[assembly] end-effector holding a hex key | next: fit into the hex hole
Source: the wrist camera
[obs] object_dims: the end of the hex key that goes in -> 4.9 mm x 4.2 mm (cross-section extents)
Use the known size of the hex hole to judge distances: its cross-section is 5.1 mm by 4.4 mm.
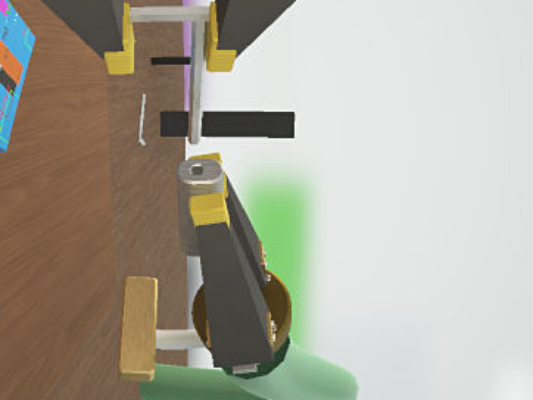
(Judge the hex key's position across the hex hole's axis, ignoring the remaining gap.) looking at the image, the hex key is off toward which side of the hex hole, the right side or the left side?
the left side
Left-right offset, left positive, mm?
1.1 mm
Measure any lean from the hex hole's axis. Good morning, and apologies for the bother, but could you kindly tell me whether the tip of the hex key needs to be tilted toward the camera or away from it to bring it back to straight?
Toward
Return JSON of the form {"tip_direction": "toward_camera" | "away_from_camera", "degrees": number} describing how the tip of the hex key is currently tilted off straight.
{"tip_direction": "away_from_camera", "degrees": 5}
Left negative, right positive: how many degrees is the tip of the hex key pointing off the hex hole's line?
-2°
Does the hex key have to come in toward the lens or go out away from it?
in
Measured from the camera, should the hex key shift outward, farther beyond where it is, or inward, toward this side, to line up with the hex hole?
Inward
